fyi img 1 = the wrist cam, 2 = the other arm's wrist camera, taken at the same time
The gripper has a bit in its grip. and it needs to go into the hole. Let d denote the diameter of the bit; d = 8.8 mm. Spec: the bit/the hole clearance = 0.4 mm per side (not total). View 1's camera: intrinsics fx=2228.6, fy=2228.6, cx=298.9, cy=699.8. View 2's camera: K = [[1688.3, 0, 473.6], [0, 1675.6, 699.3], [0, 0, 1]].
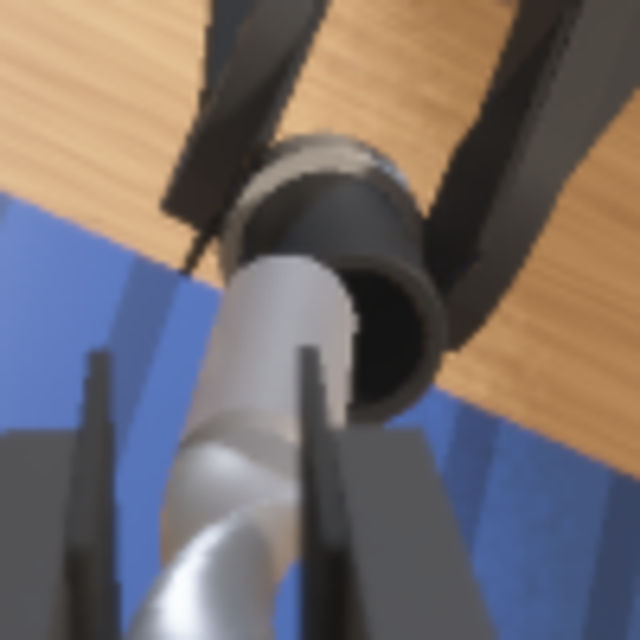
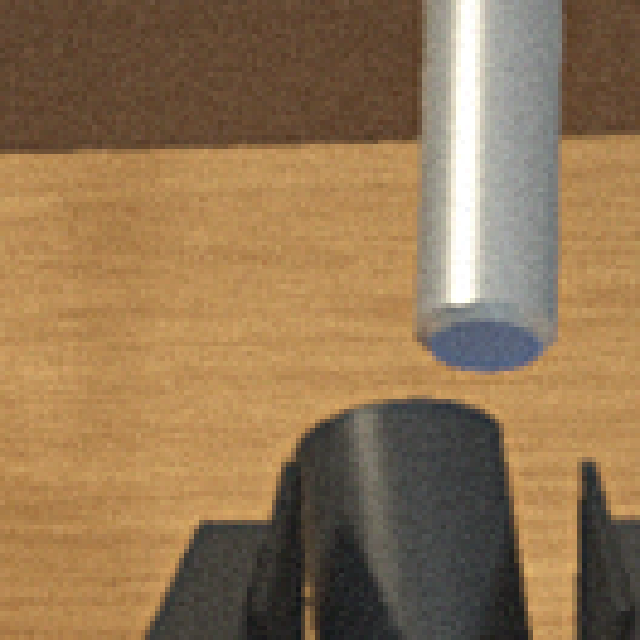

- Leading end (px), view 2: (485, 347)
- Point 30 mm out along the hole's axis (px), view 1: (415, 530)
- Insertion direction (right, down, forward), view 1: [-0.09, -0.48, 0.87]
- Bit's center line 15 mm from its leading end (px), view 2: (490, 130)
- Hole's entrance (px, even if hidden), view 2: (397, 440)
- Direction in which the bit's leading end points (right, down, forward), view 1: [0.05, -0.43, 0.90]
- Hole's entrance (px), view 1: (353, 343)
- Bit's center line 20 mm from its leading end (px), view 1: (267, 419)
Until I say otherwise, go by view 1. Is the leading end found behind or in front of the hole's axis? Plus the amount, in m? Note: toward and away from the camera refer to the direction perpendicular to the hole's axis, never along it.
0.0048 m in front
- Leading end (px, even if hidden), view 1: (286, 319)
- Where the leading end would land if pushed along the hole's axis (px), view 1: (279, 294)
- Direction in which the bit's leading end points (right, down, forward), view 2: [-0.02, 0.97, -0.25]
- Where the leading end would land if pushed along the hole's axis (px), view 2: (496, 422)
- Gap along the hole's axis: 0.0050 m
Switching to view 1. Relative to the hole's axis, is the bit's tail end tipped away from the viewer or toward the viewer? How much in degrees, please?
5 degrees toward
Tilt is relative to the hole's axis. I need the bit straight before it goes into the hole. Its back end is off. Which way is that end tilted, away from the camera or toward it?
Toward the camera.
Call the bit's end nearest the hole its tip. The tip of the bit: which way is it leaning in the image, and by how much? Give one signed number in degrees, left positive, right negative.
-7°
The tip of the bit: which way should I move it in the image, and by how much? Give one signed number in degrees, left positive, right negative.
7°
